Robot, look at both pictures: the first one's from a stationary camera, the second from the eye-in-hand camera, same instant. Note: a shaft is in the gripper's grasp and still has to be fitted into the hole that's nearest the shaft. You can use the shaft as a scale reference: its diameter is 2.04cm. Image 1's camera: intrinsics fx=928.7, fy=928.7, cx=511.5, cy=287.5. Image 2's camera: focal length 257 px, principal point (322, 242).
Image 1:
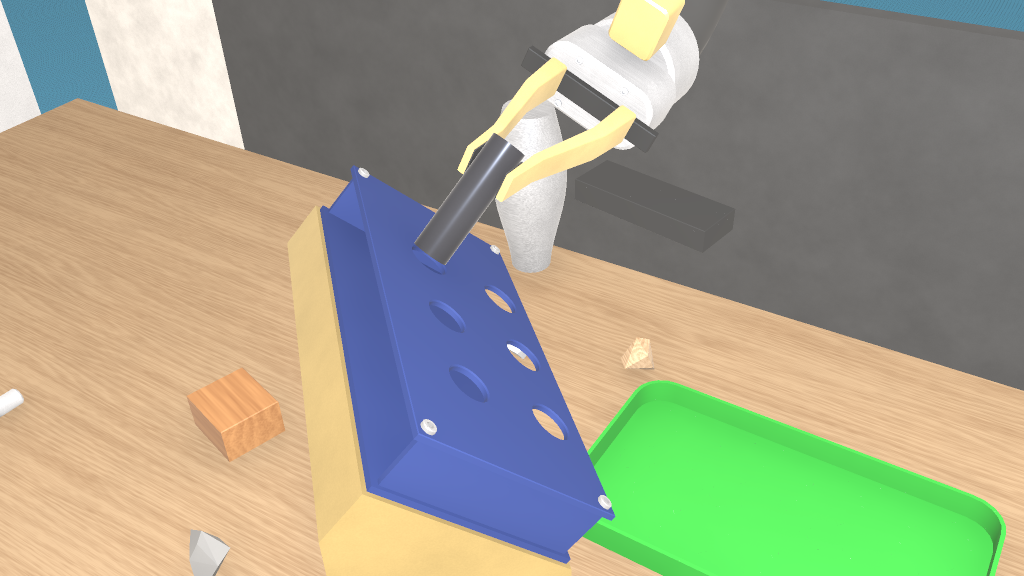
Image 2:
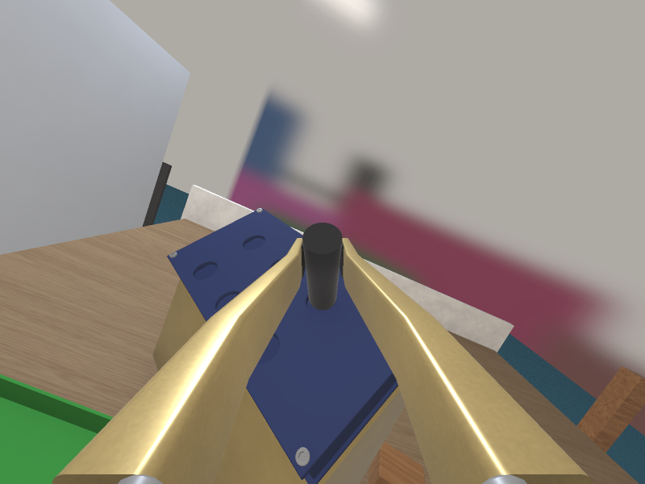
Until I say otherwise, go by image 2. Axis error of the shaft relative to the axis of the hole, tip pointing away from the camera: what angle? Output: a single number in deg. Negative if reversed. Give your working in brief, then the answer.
Tip at (322, 296)
50 mm back along its center line: (322, 260)
If it were straight, that would be at (312, 245)
The difference has a component of 14.2 px toward the camera
At about 1.12 px/mm, that's 14.2 / 1.12 = 12.7 mm
Its back end leans asin(12.7 / 50) = 15° that way, so its tip points away from the camera
Answer: 15

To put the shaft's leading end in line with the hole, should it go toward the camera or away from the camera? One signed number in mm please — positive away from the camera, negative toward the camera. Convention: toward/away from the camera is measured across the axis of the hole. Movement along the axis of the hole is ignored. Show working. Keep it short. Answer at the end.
Image 2: tip at (322, 296), hole at (320, 300)
Image 1: tip at (429, 253), hole at (429, 259)
Let g be the gap along the axis, d the offset away from image 2's camera, and s the offset to the right in image 2
s ≈ 1.8 mm
In image 2 it looks 2.2 mm out along the axis: 0.61 g + 0.79 d - 0.01 s = 2.2
In image 1 it looks 2.5 mm out along the axis: 0.94 g - 0.35 d + 0.02 s = 2.5
Solving: g = 2.8 mm, d = 0.6 mm
Answer: -0.6

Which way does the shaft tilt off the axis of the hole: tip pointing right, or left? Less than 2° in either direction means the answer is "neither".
Left

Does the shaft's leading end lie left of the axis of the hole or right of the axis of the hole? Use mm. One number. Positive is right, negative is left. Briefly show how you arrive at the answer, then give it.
Tip at (322, 296), hole at (320, 300)
Gap along the axis ≈ 2.8 mm
Pushed straight in, it lands at (322, 299)
Its miss has a component of 2.5 px right
Scale that way ≈ 1.35 px/mm
Offset = 2.5 / 1.35 = 1.9 mm
Answer: 1.9
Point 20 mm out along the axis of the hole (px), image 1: (452, 232)
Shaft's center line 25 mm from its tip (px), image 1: (457, 215)
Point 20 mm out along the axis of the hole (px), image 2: (317, 282)
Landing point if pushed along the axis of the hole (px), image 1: (426, 257)
